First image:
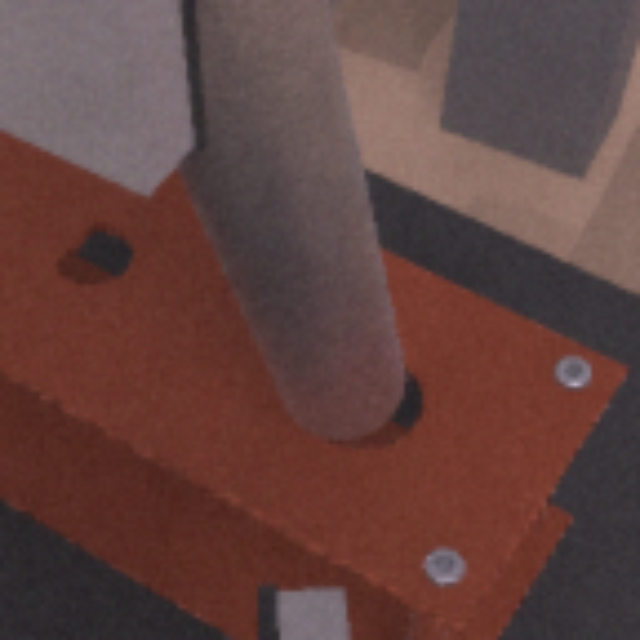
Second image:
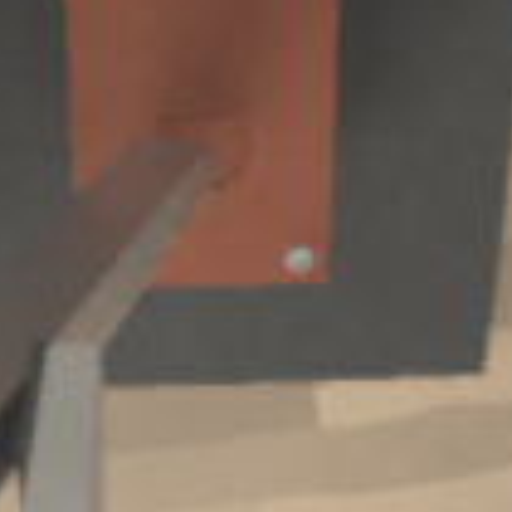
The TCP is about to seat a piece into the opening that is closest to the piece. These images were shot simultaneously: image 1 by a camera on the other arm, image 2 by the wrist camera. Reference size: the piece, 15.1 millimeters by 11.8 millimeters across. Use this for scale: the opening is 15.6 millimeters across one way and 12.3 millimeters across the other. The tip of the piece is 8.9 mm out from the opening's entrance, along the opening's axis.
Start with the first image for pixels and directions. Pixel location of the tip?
[342, 380]
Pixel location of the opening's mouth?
[361, 393]
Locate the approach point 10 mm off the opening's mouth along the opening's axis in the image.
[366, 346]
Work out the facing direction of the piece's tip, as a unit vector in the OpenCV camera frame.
[0.19, 0.30, 0.93]
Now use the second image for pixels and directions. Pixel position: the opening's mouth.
[202, 145]
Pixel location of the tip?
[172, 164]
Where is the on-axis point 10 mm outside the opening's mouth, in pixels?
[205, 166]
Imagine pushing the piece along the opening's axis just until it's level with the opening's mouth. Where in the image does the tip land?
[171, 145]
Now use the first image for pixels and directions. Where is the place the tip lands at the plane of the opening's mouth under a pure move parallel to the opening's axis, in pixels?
[338, 421]
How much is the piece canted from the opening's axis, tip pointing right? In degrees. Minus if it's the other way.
8
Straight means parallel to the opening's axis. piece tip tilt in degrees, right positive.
8
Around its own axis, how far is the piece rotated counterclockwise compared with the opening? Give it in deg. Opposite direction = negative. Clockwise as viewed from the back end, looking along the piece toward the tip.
0
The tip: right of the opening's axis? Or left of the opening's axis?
Left
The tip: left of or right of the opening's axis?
Left
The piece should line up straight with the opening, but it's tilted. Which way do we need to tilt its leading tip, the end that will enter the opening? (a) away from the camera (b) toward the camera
b
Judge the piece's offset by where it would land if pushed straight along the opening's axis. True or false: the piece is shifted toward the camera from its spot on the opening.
True
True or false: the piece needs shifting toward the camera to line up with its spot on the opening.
False
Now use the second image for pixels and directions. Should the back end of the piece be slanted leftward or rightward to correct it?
It should be slanted rightward.
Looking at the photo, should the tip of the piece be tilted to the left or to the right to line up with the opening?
To the left.
